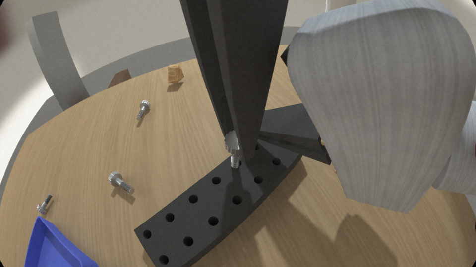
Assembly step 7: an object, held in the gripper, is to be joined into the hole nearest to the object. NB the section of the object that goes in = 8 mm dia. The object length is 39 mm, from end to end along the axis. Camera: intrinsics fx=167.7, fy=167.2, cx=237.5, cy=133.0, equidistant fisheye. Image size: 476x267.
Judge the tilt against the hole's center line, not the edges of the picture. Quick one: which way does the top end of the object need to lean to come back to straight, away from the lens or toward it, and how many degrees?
Away from the lens, 4°

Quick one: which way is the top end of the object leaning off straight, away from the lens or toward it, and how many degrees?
Toward the lens, 4°

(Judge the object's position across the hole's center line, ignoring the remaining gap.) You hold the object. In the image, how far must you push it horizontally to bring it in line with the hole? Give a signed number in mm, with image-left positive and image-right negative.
-2.3 mm

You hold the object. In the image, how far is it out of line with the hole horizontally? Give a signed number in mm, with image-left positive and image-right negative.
+2.3 mm

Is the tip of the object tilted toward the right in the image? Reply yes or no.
no

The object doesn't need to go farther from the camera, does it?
Yes, it does.
